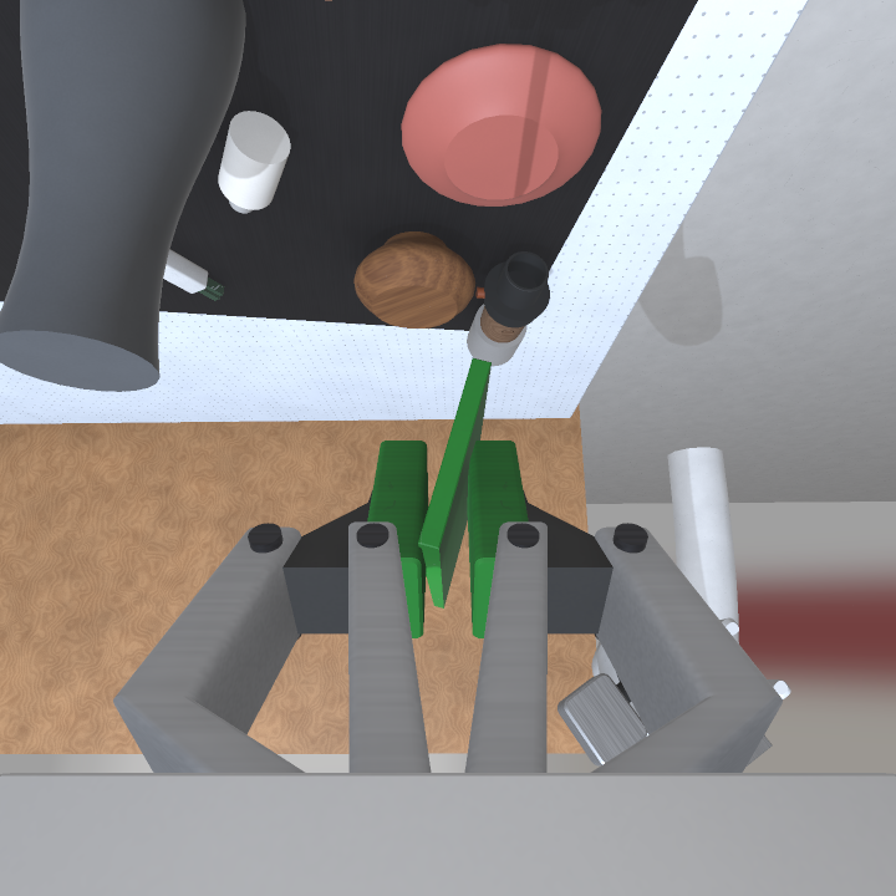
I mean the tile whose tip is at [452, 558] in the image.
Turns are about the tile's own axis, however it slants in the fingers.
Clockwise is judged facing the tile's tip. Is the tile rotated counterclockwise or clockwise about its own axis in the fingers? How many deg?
counterclockwise, 15.4 degrees
